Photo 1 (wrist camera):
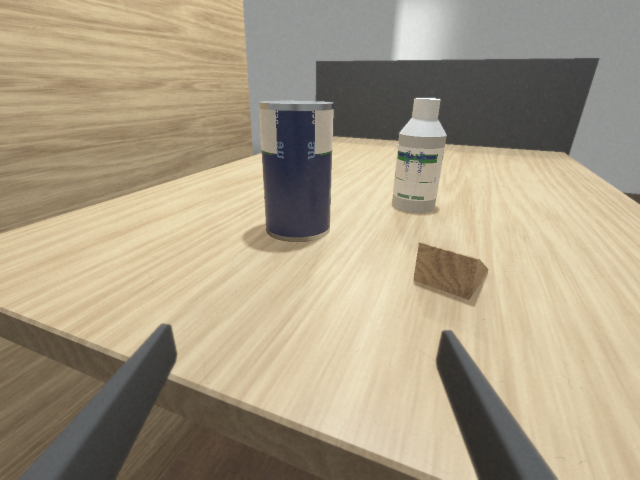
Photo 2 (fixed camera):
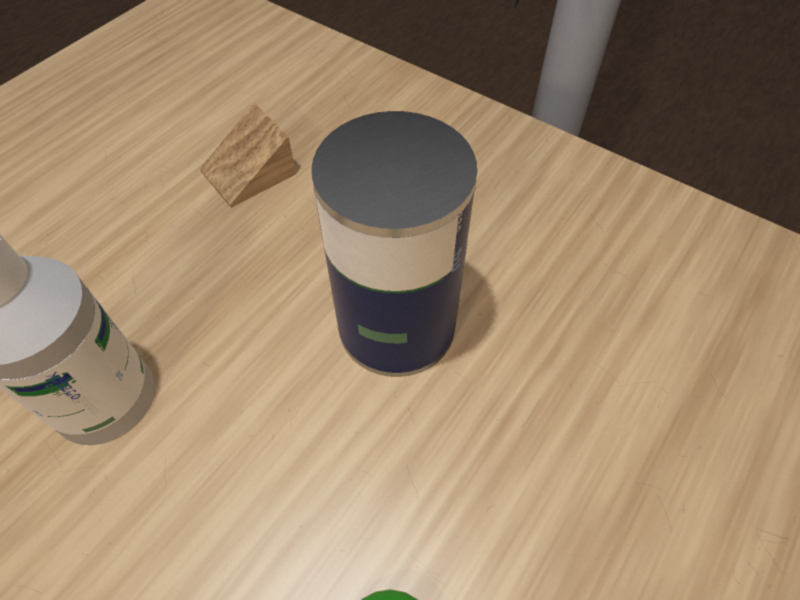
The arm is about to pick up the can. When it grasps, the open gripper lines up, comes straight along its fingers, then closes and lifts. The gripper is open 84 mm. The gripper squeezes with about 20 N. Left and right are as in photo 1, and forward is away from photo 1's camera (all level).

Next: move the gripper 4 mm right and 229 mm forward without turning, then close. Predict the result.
A finger hits the can on the way in.

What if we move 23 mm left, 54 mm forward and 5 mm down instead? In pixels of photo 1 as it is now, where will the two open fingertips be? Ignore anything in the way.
(171, 268) and (350, 272)

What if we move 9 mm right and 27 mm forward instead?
(223, 292) and (437, 297)

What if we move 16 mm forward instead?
(192, 309) and (424, 314)

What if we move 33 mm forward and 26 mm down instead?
(213, 335) and (404, 340)

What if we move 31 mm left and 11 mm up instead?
(65, 309) and (341, 315)

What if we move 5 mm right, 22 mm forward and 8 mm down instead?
(213, 318) and (429, 322)

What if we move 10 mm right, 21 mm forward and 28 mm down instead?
(229, 358) and (435, 363)

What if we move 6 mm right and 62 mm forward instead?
(236, 252) and (409, 256)
